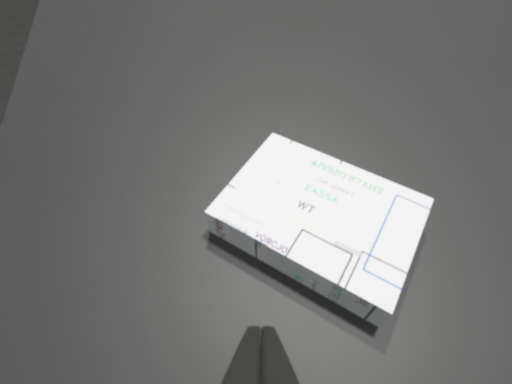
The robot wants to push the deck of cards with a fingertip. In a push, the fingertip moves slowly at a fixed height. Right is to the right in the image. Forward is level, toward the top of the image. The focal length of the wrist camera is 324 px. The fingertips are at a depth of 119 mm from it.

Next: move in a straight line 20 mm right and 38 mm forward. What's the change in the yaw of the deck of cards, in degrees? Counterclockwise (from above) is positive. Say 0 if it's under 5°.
0

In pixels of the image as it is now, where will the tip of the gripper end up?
(304, 240)
